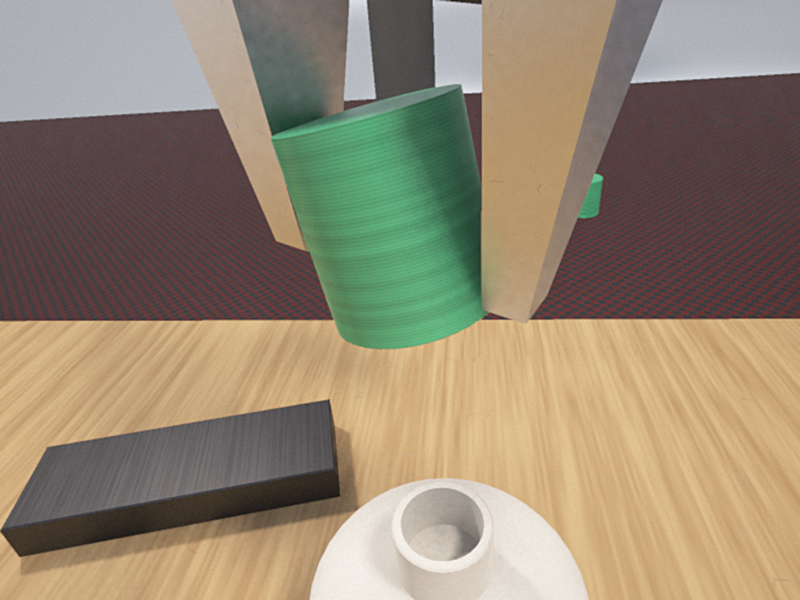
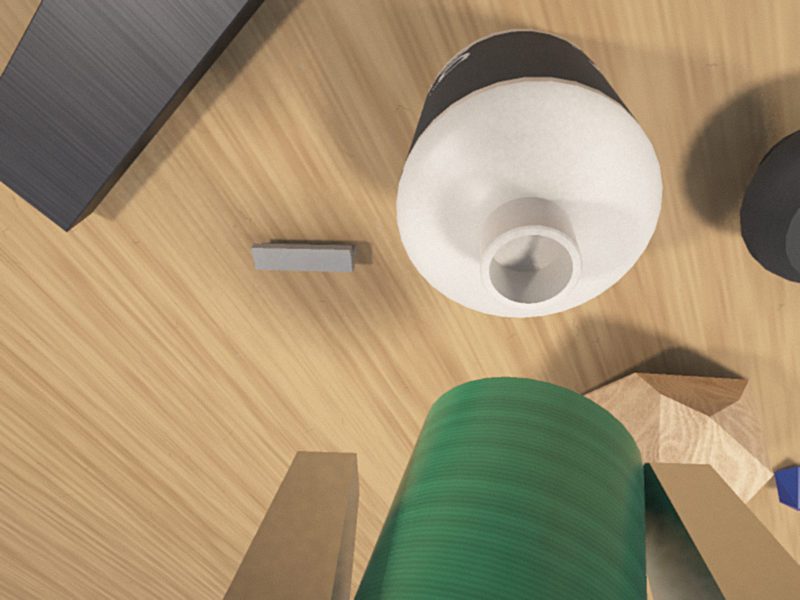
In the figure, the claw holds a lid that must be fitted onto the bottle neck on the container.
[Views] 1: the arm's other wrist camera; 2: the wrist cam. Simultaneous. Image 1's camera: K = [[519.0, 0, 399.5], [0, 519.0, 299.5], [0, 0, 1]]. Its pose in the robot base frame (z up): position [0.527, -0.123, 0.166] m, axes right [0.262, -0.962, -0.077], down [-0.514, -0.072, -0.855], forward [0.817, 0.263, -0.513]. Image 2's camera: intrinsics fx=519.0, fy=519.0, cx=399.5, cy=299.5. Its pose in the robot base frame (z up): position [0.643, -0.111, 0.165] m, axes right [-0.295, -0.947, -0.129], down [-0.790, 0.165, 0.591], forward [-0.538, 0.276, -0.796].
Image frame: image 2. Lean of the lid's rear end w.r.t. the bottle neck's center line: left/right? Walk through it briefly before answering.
Leading end at [526, 454]
10 mm back along its center line: [512, 530]
If it were straight, that would be at [532, 534]
The difference has a component of 20.0 px left
At about 9.88 px/mm, that's 20.0 / 9.88 = 2.0 mm
Its rear end leans asin(2.0 / 10) = 12° that way, so its leading end points right
Final answer: Left
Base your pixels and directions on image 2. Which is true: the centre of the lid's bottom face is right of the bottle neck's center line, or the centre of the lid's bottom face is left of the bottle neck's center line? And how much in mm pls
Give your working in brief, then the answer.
Leading end at [526, 454], bottle neck at [530, 270]
Gap along the axis ≈ 44.9 mm
Pushed straight on, it lands at [510, 255]
Its miss has a component of 17.9 px left
Scale that way ≈ 5.45 px/mm
Offset = 17.9 / 5.45 = 3.3 mm
Final answer: Left, 3.3 mm
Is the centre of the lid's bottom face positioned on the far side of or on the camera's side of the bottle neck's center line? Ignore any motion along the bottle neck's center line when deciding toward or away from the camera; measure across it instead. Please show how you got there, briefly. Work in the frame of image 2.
Image 2: leading end at [526, 454], bottle neck at [530, 270]
Image 1: leading end at [417, 305], bottle neck at [442, 522]
Let g be the gap along the axis, d the offset away from image 2's camera, and s the offset to the right in image 2
s ≈ -3.3 mm
In image 2 it looks 21.4 mm out along the axis: 0.55 g + 0.83 d + 0.02 s = 21.4
In image 1 it looks 30.1 mm out along the axis: 0.58 g - 0.77 d - 0.26 s = 30.1
Solving: g = 45.1 mm, d = -4.0 mm
Final answer: Camera's side
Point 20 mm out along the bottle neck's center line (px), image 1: [437, 446]
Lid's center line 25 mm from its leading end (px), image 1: [372, 137]
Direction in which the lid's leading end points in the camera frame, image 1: [0.25, 0.88, 0.40]
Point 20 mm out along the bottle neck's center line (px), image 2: [539, 339]
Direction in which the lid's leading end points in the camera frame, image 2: [0.33, -0.57, 0.76]
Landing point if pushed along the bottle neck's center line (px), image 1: [431, 501]
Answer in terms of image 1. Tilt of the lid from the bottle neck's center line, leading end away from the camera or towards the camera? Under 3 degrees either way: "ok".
Towards
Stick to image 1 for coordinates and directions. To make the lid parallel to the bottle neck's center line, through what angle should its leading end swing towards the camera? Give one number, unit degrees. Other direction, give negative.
-6
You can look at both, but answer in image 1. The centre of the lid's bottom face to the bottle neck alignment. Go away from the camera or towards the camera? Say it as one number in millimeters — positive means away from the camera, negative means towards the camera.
-4.8
